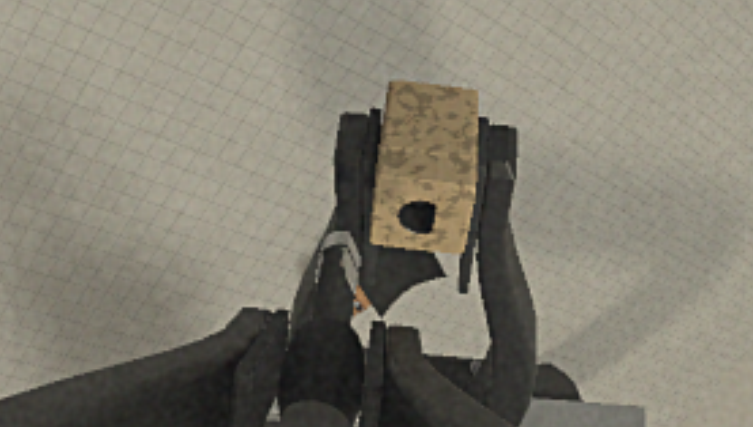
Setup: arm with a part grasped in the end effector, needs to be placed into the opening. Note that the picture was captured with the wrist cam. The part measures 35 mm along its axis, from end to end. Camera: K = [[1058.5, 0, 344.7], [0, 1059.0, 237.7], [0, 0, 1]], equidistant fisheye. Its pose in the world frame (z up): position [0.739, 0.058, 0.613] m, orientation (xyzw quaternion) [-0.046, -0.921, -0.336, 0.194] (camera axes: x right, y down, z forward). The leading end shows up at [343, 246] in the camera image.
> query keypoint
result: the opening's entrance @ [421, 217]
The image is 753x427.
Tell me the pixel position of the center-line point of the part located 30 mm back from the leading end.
[319, 397]
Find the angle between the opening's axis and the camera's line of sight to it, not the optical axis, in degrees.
45°
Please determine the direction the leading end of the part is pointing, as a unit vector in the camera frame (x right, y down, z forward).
[0.10, -0.65, 0.75]
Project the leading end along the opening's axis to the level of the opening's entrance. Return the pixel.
[345, 231]
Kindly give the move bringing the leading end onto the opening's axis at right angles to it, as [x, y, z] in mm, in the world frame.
[-9.5, -4.7, 5.9]
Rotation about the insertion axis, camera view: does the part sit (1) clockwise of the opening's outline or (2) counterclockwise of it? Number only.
2
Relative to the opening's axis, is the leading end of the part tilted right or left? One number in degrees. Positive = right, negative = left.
0
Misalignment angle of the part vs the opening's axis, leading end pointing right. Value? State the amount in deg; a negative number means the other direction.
0
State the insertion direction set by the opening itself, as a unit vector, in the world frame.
[-0.48, -0.12, -0.87]
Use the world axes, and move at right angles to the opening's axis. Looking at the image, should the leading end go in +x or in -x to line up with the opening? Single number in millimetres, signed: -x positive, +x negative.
9.5
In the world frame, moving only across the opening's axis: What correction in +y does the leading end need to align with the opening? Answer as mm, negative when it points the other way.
-4.7
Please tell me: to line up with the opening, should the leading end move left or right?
right
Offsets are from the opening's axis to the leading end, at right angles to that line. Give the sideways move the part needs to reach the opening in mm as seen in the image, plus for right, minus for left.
+11.0 mm
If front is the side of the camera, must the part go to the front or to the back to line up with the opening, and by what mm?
To the front, 5.0 mm.
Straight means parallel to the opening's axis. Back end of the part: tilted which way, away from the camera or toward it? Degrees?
Toward the camera, 5°
